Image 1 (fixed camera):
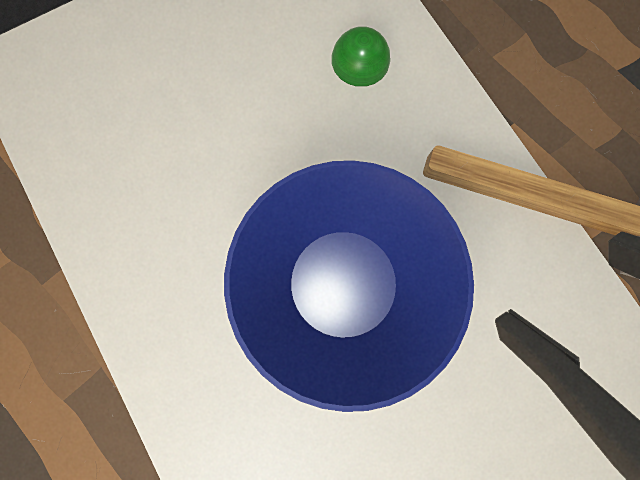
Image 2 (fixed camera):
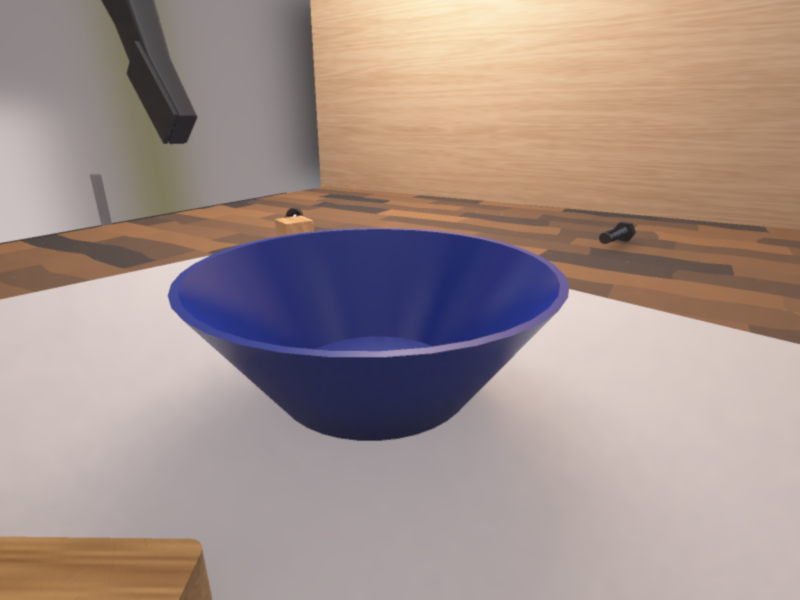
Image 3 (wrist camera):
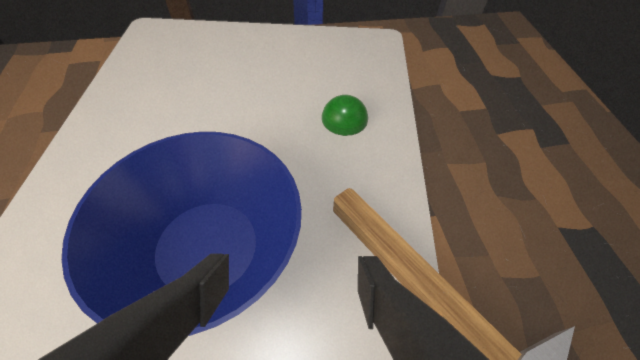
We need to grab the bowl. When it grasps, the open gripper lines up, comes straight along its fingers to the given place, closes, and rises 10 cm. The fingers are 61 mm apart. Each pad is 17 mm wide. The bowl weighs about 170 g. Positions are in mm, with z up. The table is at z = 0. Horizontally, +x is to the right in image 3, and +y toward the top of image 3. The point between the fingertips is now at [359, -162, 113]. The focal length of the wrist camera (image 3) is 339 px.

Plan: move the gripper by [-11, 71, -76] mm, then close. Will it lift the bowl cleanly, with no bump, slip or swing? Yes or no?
No

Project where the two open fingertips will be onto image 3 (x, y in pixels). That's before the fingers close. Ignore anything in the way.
[249, 216] and [327, 217]

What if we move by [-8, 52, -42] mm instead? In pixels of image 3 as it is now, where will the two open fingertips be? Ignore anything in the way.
[242, 217] and [333, 218]

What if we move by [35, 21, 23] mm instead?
[303, 208] and [436, 210]

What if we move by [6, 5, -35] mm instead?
[254, 285] and [361, 287]

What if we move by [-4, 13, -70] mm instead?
[247, 289] and [339, 290]

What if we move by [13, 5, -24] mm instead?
[263, 278] and [376, 280]

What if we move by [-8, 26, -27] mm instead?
[230, 244] and [335, 246]

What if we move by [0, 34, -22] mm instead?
[245, 227] and [349, 229]
